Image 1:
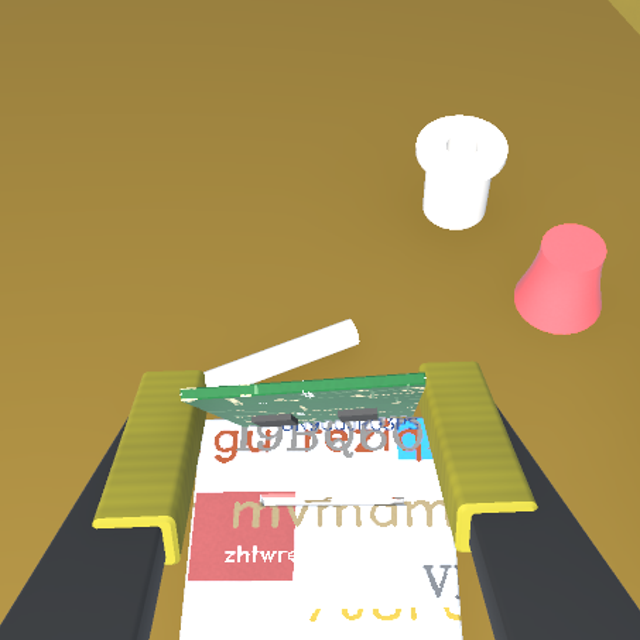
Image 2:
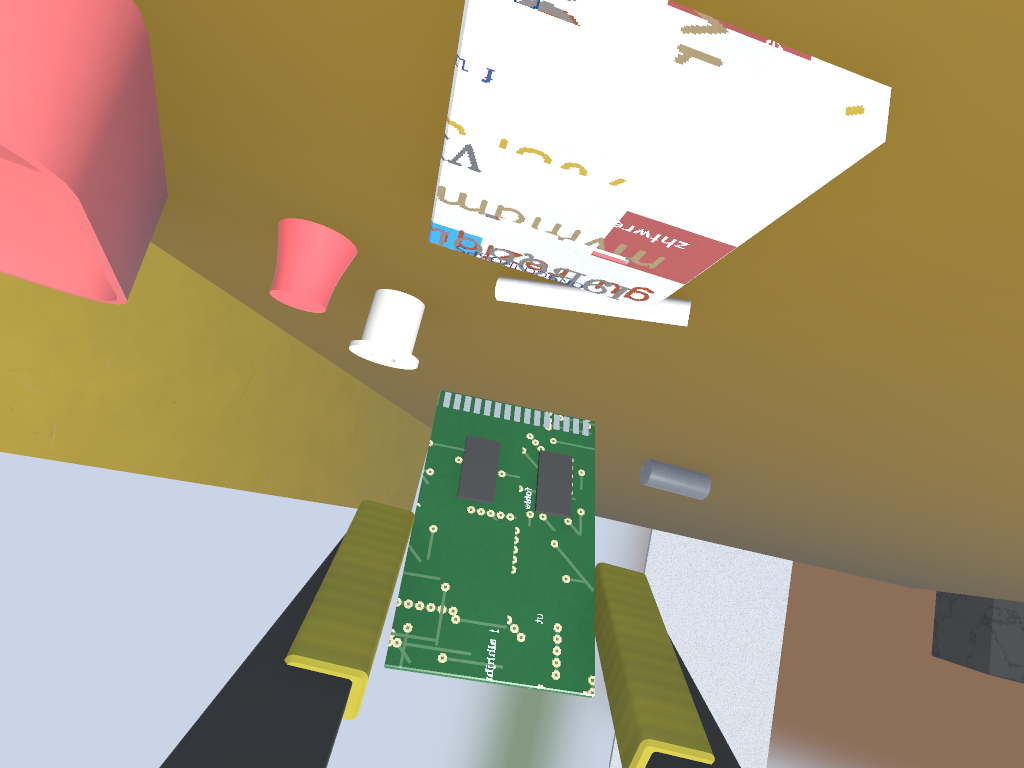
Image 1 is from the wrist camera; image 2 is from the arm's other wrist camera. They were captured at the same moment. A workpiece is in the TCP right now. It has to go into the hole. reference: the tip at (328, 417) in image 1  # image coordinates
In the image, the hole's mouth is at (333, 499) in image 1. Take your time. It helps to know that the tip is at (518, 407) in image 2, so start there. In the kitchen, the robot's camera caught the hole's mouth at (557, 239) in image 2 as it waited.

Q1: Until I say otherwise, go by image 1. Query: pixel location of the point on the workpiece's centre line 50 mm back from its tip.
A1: (303, 387)

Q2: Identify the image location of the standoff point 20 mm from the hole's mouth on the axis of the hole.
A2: (330, 458)

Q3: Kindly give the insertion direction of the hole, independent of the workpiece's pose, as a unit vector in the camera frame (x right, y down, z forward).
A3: [0.01, 0.52, 0.85]

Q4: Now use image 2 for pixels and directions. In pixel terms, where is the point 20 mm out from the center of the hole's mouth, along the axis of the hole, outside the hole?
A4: (536, 326)

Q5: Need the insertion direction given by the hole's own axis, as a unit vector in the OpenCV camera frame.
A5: [0.23, -0.95, 0.21]

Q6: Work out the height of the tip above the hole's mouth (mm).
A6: 37.8 mm

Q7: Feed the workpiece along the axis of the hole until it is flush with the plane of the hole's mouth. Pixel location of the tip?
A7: (558, 237)

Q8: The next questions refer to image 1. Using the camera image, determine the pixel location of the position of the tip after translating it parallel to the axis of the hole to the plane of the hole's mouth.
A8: (333, 503)

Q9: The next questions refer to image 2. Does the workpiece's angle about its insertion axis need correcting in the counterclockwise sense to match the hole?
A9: No.

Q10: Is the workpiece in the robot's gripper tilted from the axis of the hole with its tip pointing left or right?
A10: left

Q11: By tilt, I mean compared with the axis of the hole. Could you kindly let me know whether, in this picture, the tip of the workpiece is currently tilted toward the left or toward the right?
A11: The tip is tilted toward the left.

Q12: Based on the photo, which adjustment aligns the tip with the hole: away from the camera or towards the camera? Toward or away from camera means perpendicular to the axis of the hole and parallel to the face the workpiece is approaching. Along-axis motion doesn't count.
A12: away

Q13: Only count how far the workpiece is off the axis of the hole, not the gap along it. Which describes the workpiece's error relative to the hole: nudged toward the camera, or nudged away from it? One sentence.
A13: It's nudged toward the camera.

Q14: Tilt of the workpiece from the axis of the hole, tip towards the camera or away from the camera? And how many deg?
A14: away, 25.7 degrees

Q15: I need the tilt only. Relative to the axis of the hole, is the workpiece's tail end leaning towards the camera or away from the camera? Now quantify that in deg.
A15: towards, 25.7 degrees

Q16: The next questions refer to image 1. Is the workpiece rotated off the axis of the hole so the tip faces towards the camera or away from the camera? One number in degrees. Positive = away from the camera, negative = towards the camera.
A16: 26.2

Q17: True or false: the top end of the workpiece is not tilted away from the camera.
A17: True
